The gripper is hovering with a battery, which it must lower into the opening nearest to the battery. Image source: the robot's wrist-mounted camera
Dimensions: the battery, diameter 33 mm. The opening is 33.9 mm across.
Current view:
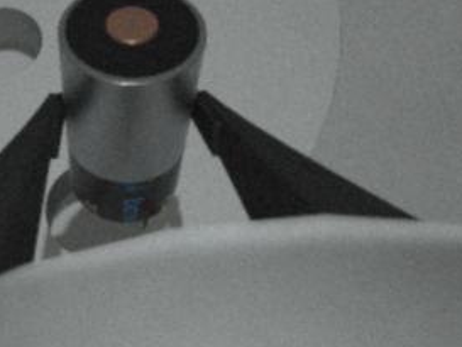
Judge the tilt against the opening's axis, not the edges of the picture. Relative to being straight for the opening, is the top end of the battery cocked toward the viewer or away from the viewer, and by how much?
Away from the viewer, 10.3°
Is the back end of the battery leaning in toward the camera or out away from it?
away
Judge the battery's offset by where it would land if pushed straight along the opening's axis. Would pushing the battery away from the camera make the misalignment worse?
Yes
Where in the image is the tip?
[123, 175]
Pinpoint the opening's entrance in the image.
[96, 208]
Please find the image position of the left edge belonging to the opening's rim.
[45, 206]
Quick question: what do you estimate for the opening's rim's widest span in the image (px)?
104
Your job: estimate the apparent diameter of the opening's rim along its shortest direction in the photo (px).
99
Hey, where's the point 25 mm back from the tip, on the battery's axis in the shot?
[126, 126]
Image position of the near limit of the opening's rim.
[94, 260]
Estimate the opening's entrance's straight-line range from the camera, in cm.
18.2 cm
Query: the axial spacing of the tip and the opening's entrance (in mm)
14.0
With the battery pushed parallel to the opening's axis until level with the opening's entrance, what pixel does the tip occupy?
[122, 190]
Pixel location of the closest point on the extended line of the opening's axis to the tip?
[96, 193]
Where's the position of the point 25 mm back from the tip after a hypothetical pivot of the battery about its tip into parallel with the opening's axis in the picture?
[126, 140]
